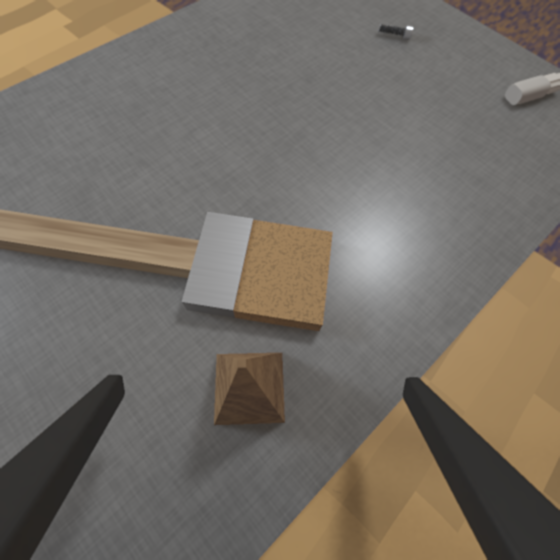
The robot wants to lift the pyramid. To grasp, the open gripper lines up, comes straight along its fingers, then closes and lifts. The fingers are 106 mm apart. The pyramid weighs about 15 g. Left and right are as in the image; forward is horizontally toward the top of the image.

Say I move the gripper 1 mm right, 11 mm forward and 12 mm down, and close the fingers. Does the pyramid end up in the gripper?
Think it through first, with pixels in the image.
Open fingertips: [141, 362] and [391, 364]
Their height above the table: 28 mm
Way in: clear.
The fingers overlap it by 22 mm from their tips.
Width at the pads: 20 mm
Once gripped, the pads press on it about 15° from head-on.
Weight: about 15 g
Center of mass: [248, 382]
The pads can hold that.
Answer: Yes

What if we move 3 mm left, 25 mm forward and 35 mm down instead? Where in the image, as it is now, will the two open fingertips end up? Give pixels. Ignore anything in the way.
[153, 340] and [365, 343]

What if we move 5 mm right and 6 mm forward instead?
[139, 368] and [413, 371]

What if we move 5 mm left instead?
[110, 384] and [391, 386]

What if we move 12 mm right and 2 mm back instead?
[154, 389] and [434, 391]
